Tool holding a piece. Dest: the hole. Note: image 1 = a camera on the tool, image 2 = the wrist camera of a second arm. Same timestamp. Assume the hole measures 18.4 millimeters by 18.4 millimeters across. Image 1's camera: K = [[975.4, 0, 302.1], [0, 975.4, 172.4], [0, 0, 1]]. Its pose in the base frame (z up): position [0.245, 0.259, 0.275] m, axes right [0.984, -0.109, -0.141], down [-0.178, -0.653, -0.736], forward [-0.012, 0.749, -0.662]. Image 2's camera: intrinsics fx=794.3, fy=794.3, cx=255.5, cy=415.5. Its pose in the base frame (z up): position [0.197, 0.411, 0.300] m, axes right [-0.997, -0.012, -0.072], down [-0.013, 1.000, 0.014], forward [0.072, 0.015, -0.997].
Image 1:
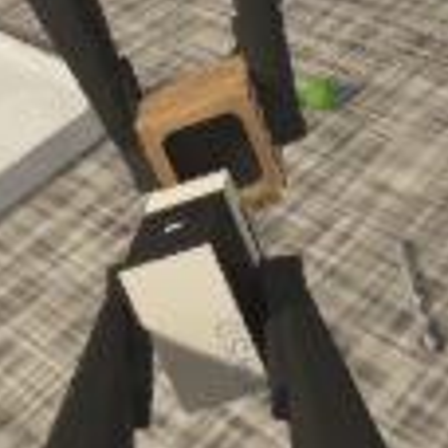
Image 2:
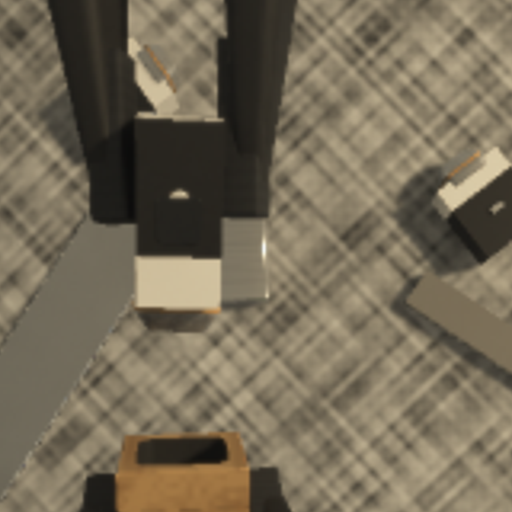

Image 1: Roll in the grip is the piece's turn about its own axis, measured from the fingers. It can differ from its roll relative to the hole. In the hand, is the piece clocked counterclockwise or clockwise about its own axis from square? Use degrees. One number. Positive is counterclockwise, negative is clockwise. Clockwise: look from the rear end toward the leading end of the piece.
20
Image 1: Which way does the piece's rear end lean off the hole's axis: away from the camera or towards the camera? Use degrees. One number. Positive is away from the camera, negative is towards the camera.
-6
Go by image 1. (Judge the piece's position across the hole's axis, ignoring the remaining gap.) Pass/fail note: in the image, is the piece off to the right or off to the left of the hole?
Off to the right
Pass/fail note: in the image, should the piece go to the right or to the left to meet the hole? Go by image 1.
To the left
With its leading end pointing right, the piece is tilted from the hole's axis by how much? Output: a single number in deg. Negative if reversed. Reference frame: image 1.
5
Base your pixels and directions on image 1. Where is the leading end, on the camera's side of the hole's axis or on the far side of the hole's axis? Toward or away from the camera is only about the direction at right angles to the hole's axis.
far side
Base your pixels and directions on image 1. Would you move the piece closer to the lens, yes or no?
Yes
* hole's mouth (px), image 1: (212, 158)
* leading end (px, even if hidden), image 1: (220, 231)
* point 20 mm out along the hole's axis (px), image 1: (211, 202)
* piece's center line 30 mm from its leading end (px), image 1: (203, 306)
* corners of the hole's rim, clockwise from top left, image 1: (156, 136), (237, 107), (267, 180), (189, 207)
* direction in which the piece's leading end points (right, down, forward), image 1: [0.01, -0.35, 0.93]
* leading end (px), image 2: (176, 323)
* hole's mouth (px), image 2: (182, 450)
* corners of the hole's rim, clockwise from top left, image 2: (138, 439), (224, 436), (230, 463), (134, 467)
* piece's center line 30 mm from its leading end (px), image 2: (178, 166)
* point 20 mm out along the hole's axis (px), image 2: (179, 353)
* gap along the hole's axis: 25.3 mm
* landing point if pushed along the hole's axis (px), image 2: (180, 445)
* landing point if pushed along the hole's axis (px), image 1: (220, 172)
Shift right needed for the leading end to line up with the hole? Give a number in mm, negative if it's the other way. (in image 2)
0.3
